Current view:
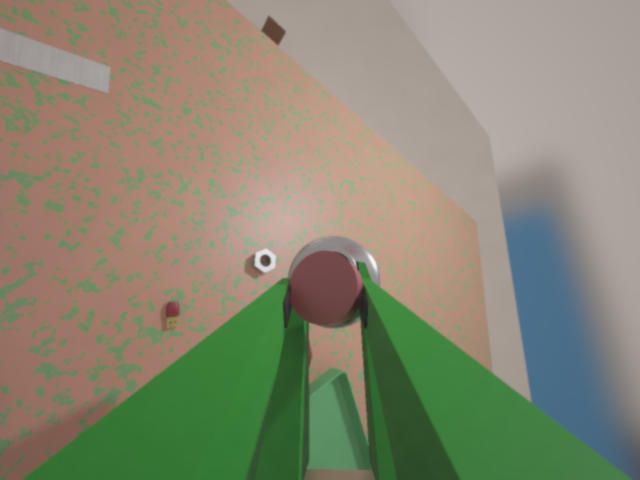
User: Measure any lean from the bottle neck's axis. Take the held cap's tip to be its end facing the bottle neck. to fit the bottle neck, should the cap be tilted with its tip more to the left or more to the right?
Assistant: left
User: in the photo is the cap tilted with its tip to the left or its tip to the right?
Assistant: right
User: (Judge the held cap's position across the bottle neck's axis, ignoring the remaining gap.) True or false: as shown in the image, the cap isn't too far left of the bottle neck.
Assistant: False
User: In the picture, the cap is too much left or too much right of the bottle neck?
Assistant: Too much left
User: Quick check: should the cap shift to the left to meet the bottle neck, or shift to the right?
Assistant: It should shift to the right.
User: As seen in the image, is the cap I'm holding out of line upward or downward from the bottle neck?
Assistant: downward
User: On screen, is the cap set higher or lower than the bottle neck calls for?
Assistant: lower
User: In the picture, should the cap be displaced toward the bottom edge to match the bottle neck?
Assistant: No
